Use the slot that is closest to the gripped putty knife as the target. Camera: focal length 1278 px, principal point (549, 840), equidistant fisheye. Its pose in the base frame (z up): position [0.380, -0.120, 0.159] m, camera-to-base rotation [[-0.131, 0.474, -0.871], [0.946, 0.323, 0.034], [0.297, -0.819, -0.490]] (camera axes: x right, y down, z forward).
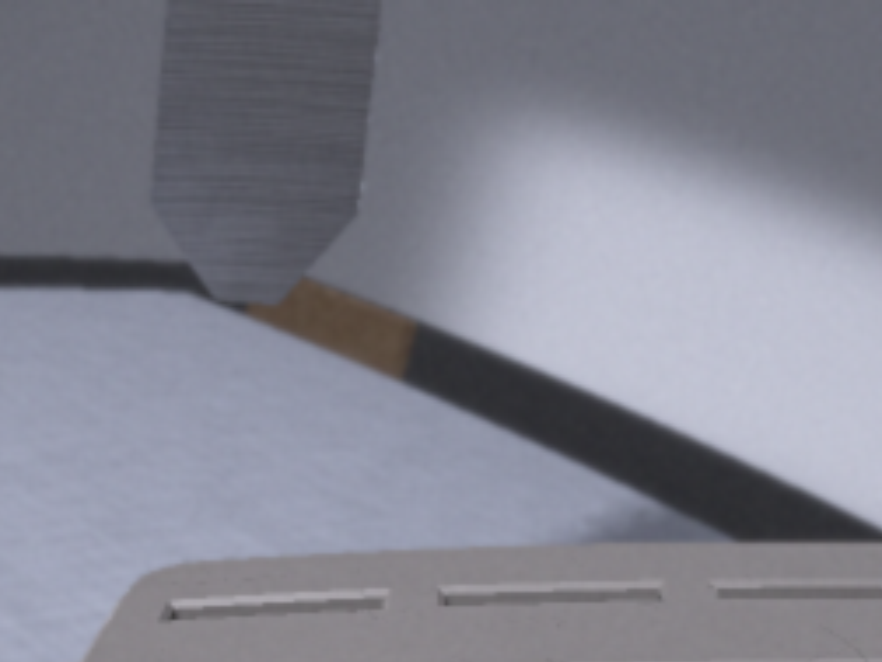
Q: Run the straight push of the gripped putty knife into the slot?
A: Not yet. Swing the gripped putty knife's rear end 8° left, pivoting on its leading end. Move the gripped putty knife 1 mm towards the camera. Then push it straight in.
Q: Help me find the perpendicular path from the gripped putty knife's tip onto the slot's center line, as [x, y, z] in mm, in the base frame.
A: [0.7, 0.5, 0.1]
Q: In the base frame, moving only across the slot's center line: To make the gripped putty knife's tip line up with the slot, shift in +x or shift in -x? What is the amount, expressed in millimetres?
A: 1 mm +x
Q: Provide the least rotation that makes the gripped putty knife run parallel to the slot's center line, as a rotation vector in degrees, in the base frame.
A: [7, 2, 0]
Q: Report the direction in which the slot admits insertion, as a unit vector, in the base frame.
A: [-0.06, 0.30, -0.95]
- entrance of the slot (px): (274, 604)
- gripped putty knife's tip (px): (247, 302)
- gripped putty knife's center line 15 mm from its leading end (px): (261, 125)
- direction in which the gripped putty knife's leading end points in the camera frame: [-0.13, 0.86, 0.50]
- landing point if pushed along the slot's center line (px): (272, 601)
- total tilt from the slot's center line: 8°
